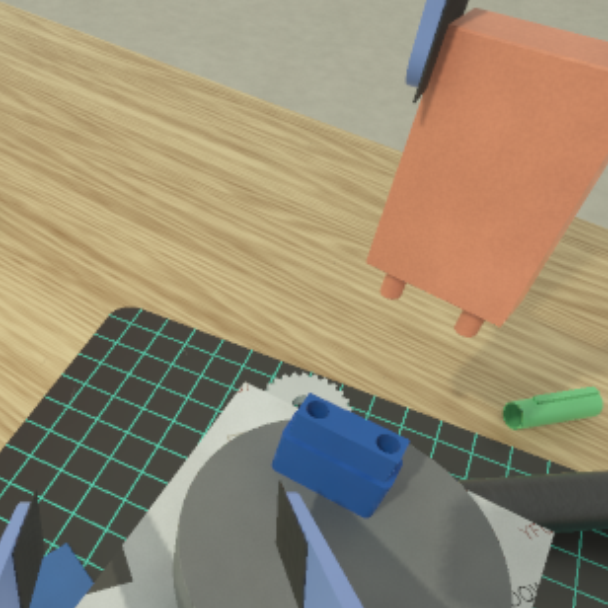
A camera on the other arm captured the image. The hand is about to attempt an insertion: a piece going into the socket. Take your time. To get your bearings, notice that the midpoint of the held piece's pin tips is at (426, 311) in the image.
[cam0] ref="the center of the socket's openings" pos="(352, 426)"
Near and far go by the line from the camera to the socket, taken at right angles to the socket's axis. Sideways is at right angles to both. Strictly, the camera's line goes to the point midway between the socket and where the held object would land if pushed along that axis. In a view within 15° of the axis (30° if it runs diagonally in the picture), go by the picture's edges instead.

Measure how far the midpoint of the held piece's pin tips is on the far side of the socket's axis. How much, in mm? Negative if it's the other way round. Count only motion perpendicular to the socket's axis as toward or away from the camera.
+23.4
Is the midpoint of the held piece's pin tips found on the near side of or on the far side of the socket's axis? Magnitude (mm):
23.4 mm to the far side
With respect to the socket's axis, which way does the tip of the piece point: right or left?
right
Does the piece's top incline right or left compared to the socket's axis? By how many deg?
2° left
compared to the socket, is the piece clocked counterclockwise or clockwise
clockwise
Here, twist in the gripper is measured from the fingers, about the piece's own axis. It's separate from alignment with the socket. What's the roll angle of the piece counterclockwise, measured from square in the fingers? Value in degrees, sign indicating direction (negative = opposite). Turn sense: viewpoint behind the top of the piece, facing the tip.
-9
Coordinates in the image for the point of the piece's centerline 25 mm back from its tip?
(462, 235)
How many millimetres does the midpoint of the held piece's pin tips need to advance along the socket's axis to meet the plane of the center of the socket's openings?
30.1 mm
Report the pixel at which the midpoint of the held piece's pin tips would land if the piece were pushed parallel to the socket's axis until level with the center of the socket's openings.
(389, 382)
